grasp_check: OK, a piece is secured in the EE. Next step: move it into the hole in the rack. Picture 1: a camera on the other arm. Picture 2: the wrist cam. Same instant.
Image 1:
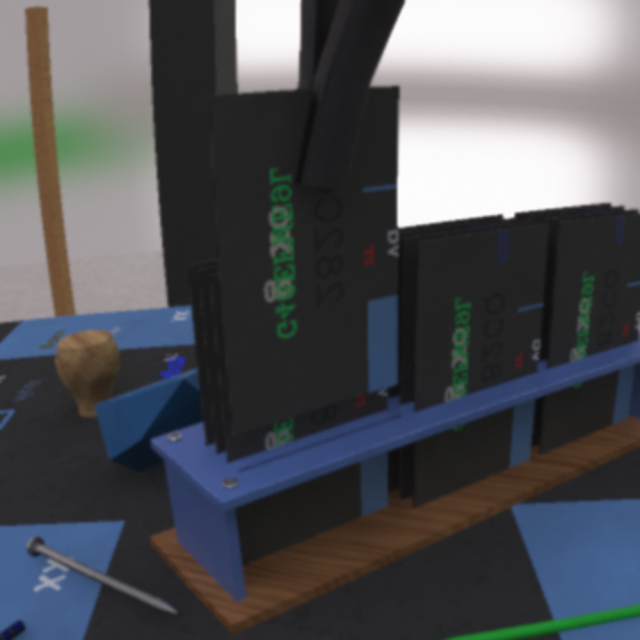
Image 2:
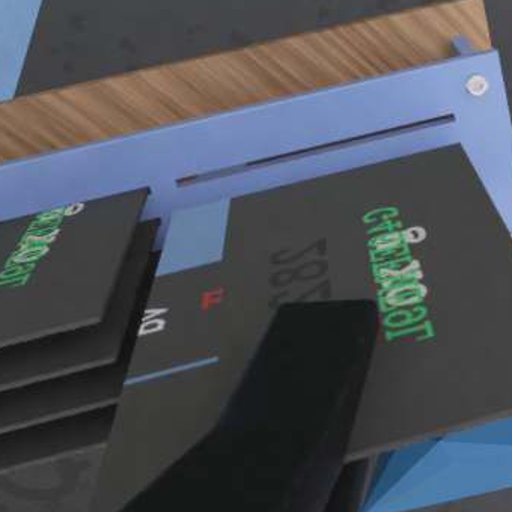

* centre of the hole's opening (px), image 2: (317, 150)
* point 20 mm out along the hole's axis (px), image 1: (321, 374)
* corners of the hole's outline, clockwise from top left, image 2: (178, 178), (451, 113), (452, 122), (180, 187)
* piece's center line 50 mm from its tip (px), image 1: (313, 229)
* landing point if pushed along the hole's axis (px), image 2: (318, 162)
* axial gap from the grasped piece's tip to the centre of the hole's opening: 9.2 mm
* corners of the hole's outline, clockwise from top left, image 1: (238, 469), (397, 415), (401, 417), (242, 472)
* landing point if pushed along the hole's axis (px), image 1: (321, 437)
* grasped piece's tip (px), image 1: (319, 408)
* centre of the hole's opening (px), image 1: (324, 441)
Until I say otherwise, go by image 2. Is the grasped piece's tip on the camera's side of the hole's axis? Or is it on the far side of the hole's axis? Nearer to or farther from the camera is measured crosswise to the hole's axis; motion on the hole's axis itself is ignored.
far side
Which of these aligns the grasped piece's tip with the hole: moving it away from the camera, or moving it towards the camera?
towards
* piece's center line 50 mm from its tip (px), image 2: (331, 301)
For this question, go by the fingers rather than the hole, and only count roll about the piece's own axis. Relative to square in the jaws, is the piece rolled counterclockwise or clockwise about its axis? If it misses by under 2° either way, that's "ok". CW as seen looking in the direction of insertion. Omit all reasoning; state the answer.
counterclockwise
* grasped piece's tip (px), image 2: (319, 178)
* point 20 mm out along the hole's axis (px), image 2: (321, 185)
